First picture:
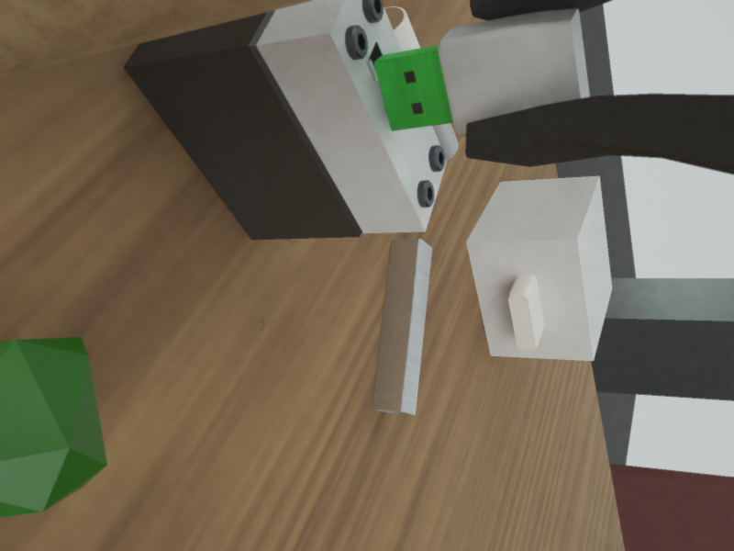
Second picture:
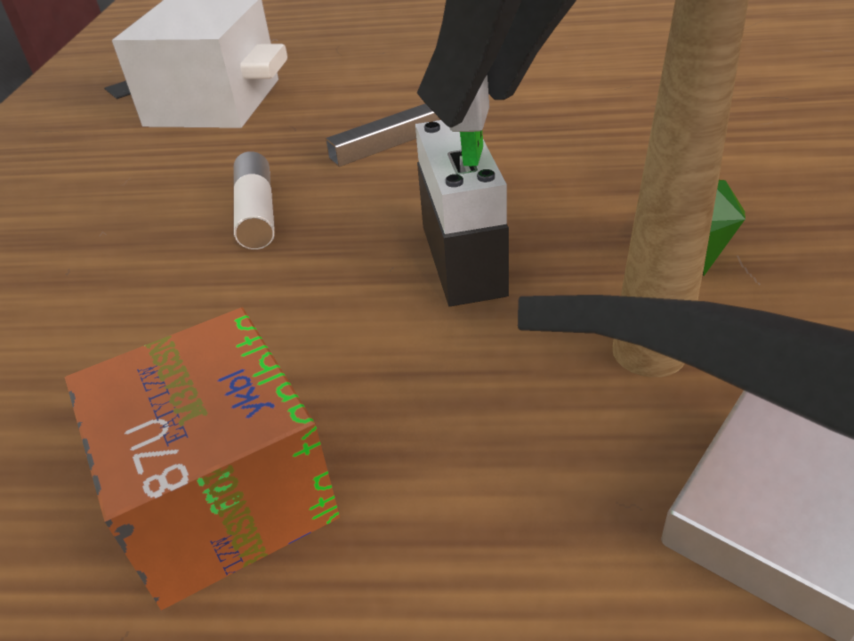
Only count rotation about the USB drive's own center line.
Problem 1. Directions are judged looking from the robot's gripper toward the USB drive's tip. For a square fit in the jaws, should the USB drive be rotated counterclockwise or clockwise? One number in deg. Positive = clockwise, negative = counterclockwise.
32
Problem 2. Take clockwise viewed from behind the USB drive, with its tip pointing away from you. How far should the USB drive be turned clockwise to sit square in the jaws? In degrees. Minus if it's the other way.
32
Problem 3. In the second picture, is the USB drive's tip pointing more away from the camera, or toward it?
away
